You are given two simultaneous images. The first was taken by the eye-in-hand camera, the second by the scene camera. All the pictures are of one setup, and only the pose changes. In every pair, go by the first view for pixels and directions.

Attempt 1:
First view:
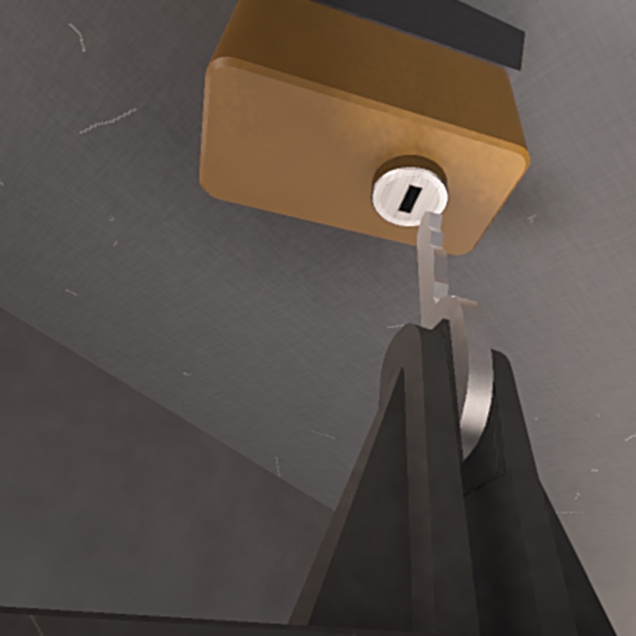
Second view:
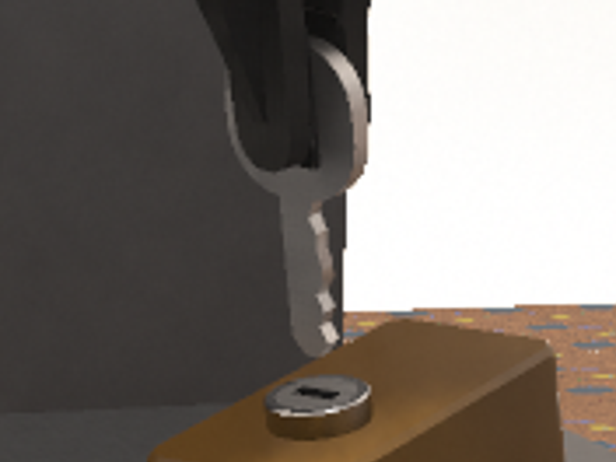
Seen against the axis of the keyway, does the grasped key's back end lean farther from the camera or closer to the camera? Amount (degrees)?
closer, 2°

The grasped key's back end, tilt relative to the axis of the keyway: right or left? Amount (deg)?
right, 1°

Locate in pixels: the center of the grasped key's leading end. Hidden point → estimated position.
(428, 216)

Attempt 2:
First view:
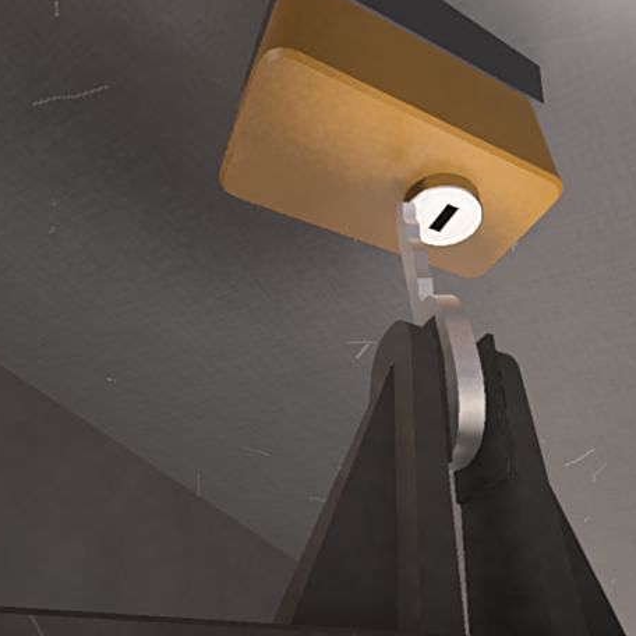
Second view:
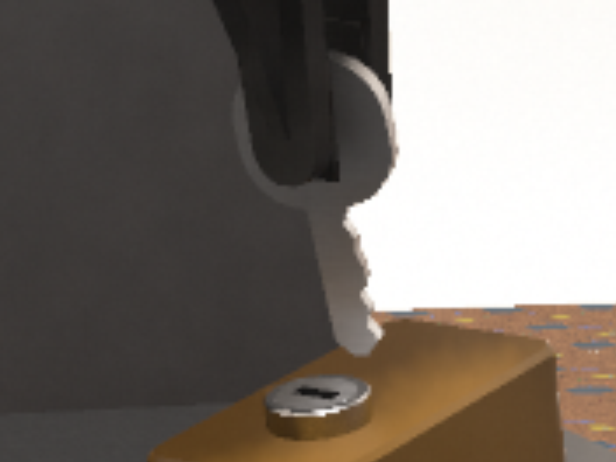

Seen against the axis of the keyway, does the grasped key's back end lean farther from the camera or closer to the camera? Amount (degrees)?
farther, 5°

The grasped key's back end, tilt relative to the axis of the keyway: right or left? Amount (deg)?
right, 6°

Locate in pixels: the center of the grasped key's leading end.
(403, 206)

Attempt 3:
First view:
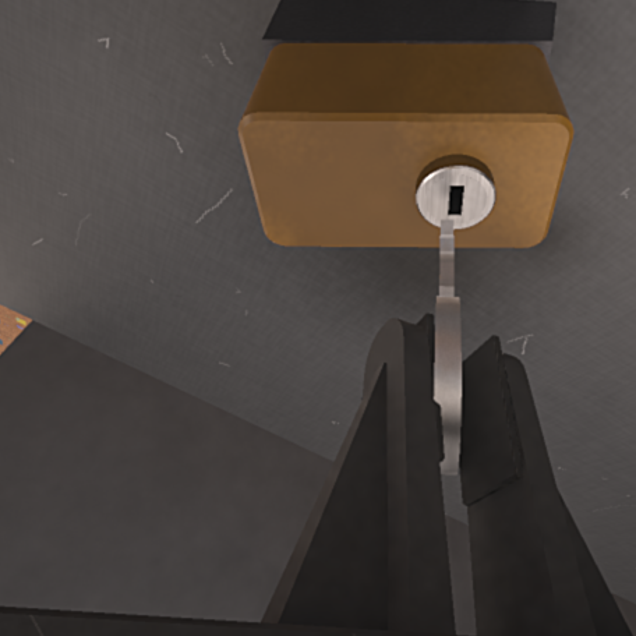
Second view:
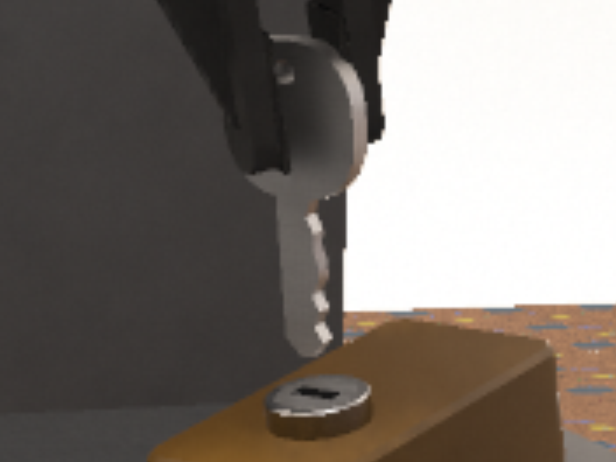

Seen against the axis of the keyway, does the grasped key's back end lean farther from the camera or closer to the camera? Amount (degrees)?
closer, 2°

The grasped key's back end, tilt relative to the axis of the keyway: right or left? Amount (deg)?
left, 3°

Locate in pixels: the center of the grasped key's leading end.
(446, 224)

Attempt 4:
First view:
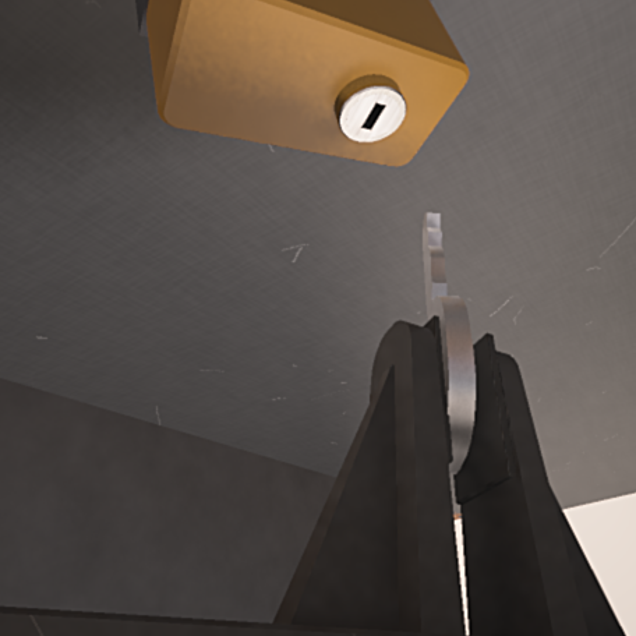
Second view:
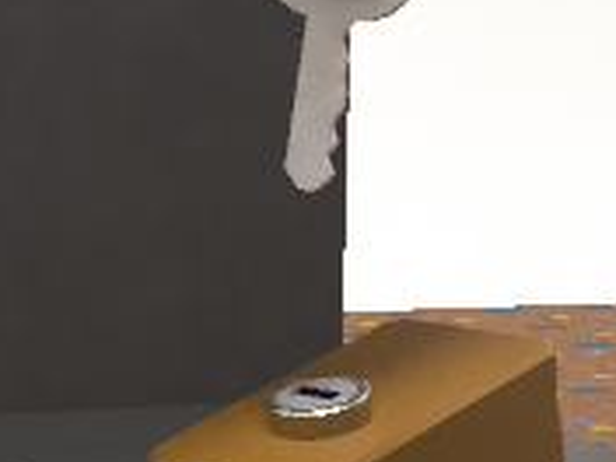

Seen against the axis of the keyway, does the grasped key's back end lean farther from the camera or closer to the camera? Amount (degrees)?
closer, 17°

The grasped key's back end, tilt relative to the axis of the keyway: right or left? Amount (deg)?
left, 12°

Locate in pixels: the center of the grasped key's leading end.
(430, 217)

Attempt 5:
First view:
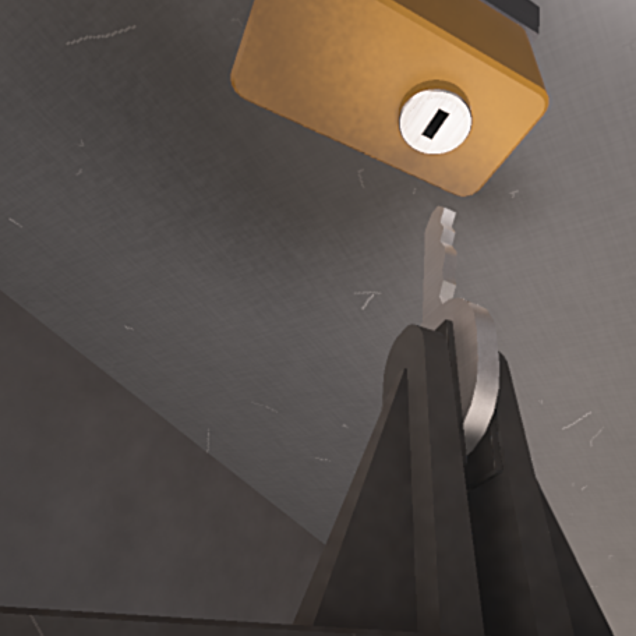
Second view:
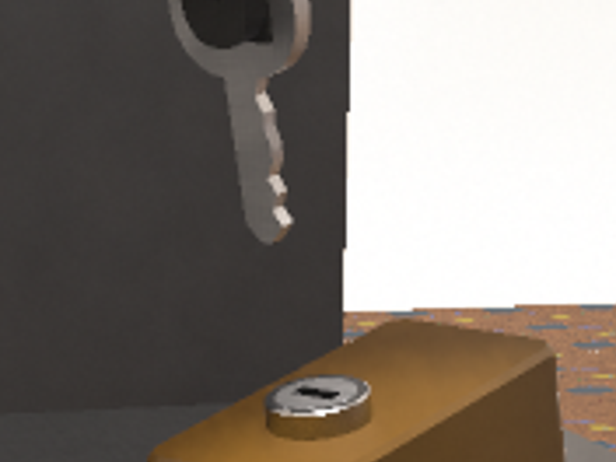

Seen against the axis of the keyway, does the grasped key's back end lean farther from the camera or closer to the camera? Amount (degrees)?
farther, 1°

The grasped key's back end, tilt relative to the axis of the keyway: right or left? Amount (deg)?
left, 3°

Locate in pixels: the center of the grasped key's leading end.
(440, 211)
